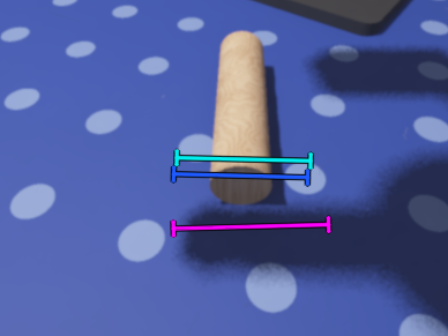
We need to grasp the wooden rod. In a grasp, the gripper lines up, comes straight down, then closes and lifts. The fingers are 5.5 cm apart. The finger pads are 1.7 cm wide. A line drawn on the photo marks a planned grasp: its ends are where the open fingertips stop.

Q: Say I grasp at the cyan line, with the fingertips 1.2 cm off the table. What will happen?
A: It's held firmly, and lifts cleanly.
